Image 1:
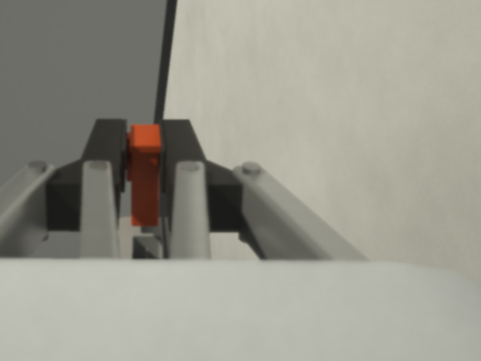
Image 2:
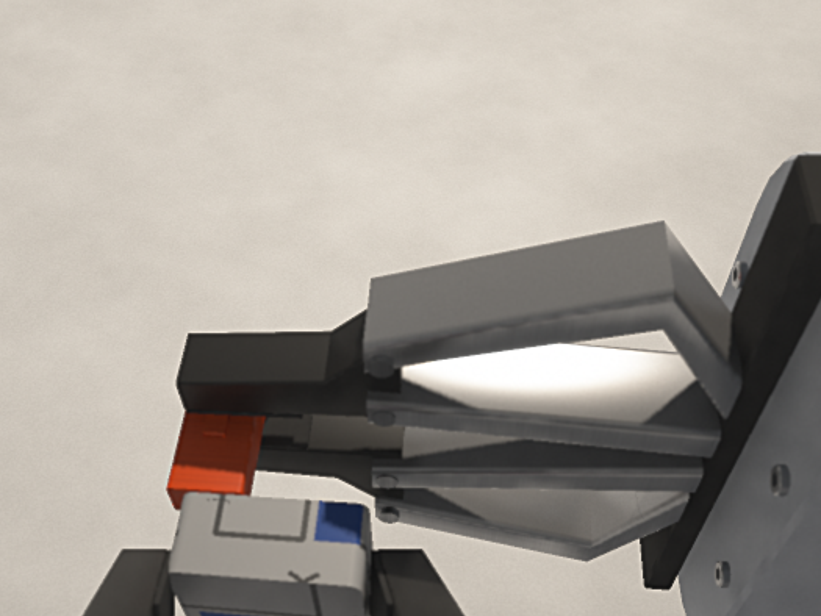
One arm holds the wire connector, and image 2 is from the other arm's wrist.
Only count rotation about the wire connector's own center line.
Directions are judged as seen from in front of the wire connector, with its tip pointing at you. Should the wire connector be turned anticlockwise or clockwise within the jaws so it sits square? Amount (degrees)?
0°
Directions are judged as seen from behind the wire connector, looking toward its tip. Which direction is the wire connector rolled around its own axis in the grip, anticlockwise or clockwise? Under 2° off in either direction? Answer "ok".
ok
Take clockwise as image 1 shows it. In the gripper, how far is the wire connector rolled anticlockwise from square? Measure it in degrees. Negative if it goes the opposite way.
0
